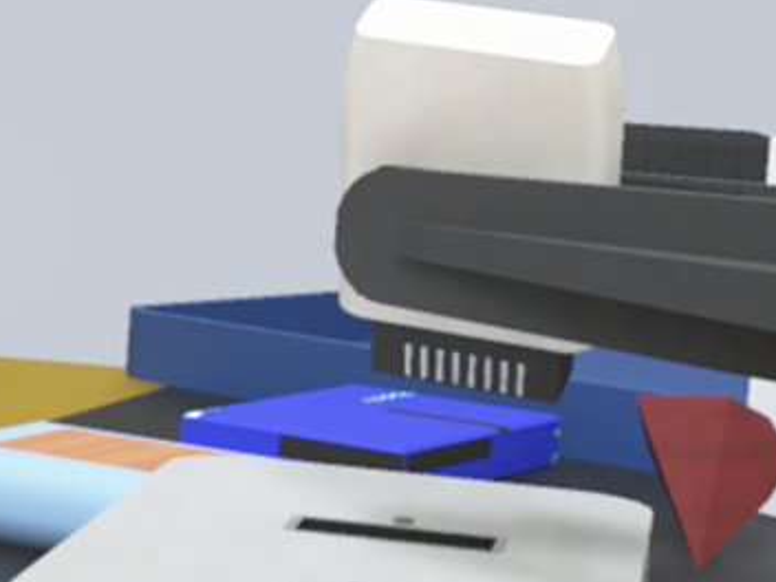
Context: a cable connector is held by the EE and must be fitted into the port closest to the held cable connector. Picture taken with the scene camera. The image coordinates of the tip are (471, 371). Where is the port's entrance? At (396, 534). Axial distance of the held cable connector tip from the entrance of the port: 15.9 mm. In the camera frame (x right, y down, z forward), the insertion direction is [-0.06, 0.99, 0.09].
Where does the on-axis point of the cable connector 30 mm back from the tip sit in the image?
(482, 95)
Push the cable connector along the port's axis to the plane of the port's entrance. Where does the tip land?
(459, 534)
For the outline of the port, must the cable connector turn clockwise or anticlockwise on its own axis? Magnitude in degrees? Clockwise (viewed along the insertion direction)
anticlockwise, 8°
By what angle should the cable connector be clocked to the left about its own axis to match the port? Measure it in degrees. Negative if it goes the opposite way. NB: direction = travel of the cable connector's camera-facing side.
-8
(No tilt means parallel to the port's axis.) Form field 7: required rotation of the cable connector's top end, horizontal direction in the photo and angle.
Right, 2°
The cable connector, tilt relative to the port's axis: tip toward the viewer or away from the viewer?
away
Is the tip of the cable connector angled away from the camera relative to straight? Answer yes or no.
yes
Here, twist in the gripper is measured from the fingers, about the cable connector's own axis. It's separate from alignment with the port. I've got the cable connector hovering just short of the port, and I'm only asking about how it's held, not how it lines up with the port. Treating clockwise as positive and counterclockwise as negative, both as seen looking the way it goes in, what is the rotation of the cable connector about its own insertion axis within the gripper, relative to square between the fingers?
-28°
